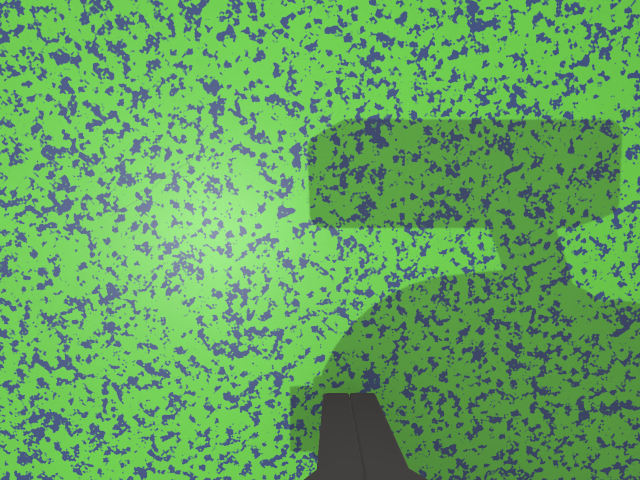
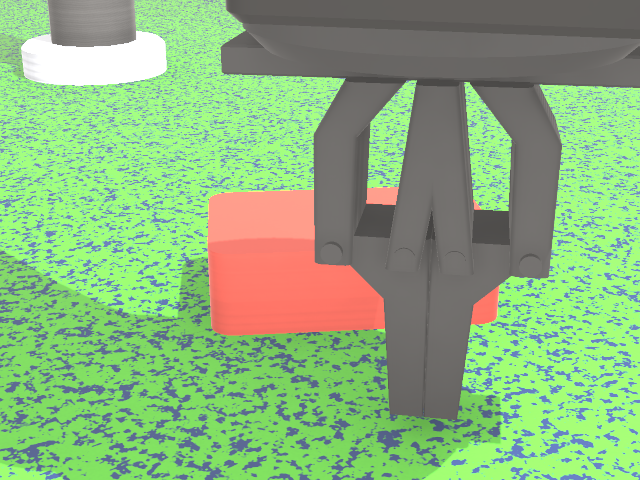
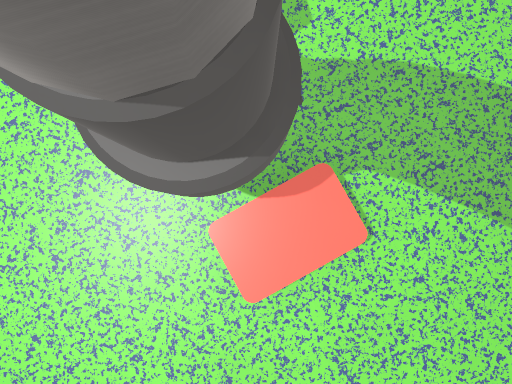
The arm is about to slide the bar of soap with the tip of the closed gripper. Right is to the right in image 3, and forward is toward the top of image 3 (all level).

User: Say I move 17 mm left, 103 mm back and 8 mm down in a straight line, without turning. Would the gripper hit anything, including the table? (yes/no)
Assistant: yes
